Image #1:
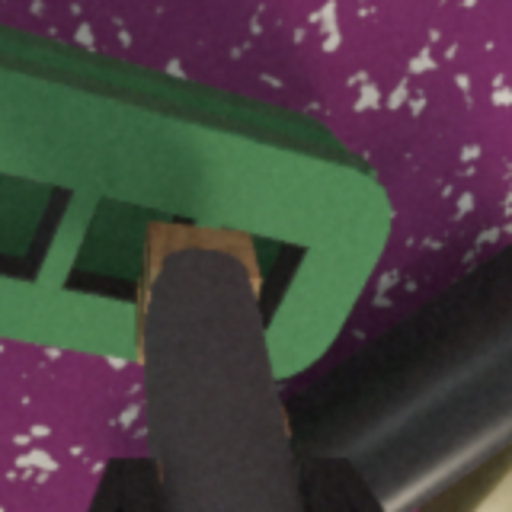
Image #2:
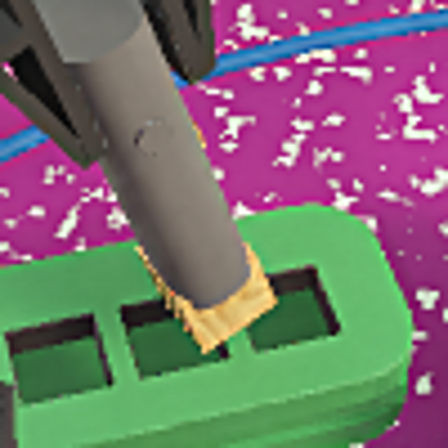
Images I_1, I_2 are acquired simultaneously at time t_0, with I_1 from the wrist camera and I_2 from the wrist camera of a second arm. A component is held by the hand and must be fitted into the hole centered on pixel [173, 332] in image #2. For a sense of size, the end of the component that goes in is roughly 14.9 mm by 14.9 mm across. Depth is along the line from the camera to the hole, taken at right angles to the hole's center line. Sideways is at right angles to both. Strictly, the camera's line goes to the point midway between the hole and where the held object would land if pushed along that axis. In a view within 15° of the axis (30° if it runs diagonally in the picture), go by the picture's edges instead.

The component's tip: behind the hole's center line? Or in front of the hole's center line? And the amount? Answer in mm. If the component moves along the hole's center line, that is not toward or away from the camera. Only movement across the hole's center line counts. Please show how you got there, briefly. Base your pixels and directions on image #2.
Image #2: leading end at (219, 302), hole at (173, 332)
Image #1: leading end at (191, 269), hole at (129, 254)
Let g be the gap along the axis, d the offset away from image #2's camera, and s the offset to the right in image #2
s ≈ 7.9 mm
In image #2 it looks 5.0 mm out along the axis: 0.61 g + 0.79 d - 0.02 s = 5.0
In image #1 it looks 6.3 mm out along the axis: 0.58 g - 0.38 d + 0.72 s = 6.3
Solving: g = 3.5 mm, d = 3.8 mm
So: 3.8 mm behind
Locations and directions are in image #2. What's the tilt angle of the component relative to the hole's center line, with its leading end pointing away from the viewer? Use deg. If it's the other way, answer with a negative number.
5
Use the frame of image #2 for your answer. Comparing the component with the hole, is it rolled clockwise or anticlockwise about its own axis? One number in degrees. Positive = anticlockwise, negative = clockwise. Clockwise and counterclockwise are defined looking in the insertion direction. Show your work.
Across its leading end, its midline runs from (185, 325) to (252, 279)
Matched to the hole, that would run from (181, 317) to (257, 286)
So it's rolled about 15° anticlockwise
So: 15
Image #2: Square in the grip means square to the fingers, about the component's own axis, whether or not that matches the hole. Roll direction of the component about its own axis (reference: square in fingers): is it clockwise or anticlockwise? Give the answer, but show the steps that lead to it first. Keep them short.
Across its leading end, its midline runs from (185, 325) to (252, 279)
Square in the fingers, that would run from (187, 328) to (250, 276)
So it's rolled about 6° clockwise
So: clockwise
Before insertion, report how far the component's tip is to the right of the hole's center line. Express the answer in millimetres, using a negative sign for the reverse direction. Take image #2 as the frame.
7.9
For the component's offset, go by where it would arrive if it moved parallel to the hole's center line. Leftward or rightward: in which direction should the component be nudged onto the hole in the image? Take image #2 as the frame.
Leftward
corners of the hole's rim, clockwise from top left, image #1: (102, 199), (194, 221), (154, 305), (64, 287)
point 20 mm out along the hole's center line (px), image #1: (170, 330)
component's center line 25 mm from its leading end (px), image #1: (203, 357)
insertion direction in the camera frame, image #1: [-0.28, -0.47, 0.84]
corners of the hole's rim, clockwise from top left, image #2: (120, 308), (204, 289), (228, 357), (141, 377)
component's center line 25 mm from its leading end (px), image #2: (179, 218)
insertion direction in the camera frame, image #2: [-0.01, 0.74, 0.67]
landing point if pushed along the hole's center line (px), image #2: (218, 315)
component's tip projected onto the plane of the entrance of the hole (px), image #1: (183, 257)
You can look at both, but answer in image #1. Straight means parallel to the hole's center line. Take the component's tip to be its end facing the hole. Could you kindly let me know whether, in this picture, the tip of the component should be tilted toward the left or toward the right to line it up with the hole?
The tip should be tilted toward the left.
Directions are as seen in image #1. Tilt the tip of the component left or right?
Left
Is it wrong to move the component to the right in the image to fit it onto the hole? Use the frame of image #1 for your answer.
Yes
